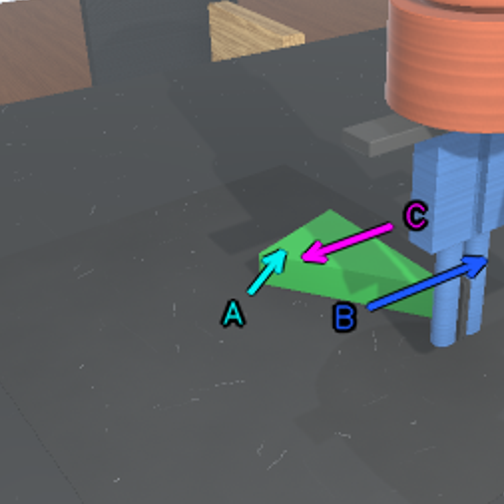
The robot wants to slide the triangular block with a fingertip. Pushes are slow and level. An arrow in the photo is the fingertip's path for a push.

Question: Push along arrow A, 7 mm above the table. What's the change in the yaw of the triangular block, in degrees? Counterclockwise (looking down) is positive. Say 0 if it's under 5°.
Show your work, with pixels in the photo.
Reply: The push goes from (251, 291) to (281, 253).
In the photo, it goes mostly up.
The center of mass is at (345, 263).
The push's line passes left of the center of mass.
Pushing up, left of the center of mass, turns it clockwise.
Answer: -33
